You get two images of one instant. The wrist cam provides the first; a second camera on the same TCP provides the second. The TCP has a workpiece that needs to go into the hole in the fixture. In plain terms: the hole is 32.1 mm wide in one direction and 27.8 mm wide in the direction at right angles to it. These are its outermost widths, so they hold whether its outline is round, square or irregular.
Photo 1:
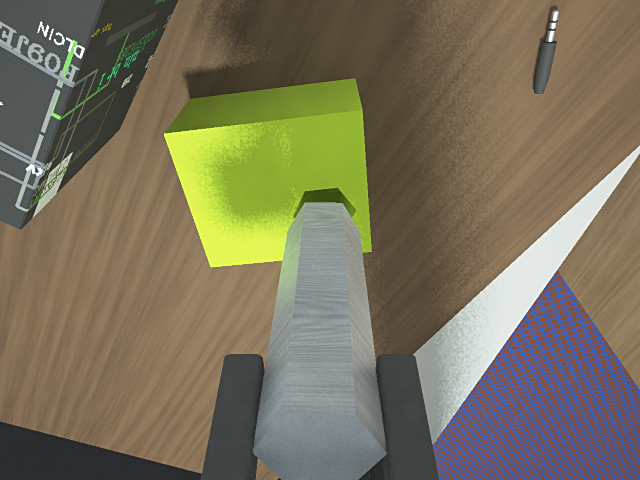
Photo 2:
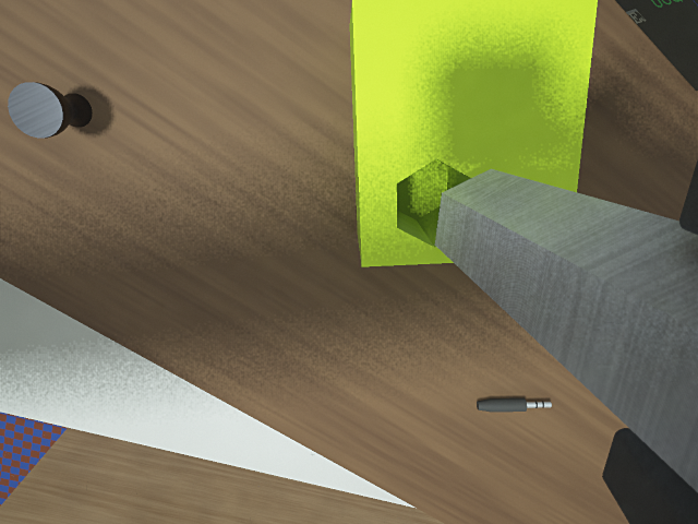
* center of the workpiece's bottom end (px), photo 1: [323, 230]
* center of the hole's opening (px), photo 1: [324, 213]
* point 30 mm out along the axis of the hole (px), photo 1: [325, 249]
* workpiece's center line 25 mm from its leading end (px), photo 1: [322, 262]
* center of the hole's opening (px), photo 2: [435, 204]
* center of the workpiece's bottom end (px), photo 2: [482, 221]
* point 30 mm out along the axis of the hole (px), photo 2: [454, 223]
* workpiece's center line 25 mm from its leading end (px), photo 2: [519, 243]
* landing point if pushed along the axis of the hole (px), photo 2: [460, 204]
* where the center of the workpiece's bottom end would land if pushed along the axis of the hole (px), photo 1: [323, 198]

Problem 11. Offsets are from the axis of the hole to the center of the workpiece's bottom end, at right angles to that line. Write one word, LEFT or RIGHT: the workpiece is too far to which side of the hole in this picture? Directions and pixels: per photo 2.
RIGHT

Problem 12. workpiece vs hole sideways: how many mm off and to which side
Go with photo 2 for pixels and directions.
9 mm, right

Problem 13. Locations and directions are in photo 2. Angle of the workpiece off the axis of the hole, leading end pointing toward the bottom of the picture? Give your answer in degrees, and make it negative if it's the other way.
+1

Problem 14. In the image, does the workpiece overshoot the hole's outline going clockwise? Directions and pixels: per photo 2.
Yes.

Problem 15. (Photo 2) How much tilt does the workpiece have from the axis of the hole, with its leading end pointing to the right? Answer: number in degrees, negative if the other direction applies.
-5

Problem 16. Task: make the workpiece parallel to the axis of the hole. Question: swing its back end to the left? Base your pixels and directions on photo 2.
yes

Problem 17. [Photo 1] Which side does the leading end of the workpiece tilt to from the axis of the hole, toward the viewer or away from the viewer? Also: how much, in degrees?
5° away

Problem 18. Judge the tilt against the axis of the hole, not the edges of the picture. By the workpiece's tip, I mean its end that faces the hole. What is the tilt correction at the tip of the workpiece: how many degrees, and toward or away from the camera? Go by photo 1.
5° toward the camera
